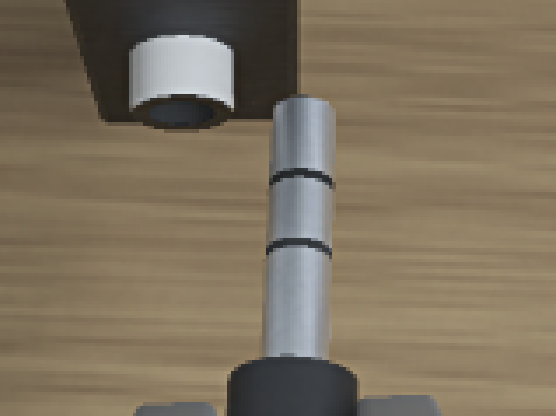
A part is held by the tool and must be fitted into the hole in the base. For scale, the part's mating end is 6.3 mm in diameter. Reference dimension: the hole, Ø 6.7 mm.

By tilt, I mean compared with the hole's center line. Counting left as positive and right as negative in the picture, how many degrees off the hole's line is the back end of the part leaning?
4°

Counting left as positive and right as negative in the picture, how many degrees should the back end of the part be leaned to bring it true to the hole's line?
-4°

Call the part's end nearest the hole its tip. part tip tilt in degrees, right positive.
4

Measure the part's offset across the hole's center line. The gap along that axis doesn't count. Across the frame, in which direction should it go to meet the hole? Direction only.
left

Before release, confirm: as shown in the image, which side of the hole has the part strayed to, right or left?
Right

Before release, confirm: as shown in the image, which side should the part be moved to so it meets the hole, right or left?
Left

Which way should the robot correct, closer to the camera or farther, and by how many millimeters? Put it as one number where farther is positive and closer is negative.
+5.2 mm

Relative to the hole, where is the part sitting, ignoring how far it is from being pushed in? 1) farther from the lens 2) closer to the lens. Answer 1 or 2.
2

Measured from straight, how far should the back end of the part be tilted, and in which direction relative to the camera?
12°, away from the camera
